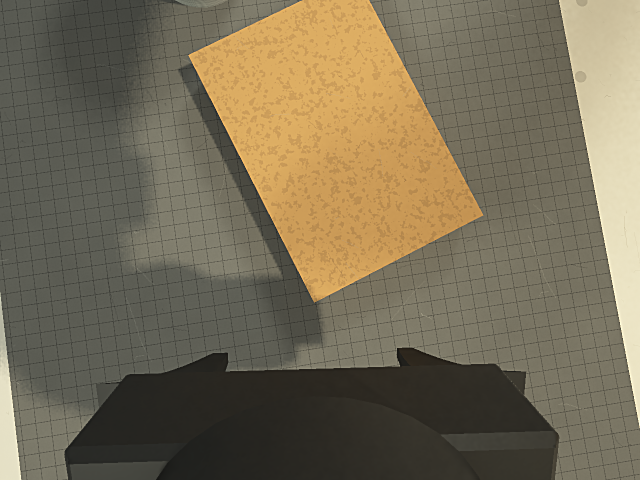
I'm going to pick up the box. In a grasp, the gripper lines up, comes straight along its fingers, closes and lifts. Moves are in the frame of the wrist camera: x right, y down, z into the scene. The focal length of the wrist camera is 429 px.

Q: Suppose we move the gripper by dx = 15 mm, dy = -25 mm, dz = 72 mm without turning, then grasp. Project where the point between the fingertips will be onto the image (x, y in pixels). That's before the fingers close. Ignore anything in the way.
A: [341, 276]

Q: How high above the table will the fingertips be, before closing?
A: 17 mm

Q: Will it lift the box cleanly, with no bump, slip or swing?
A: No
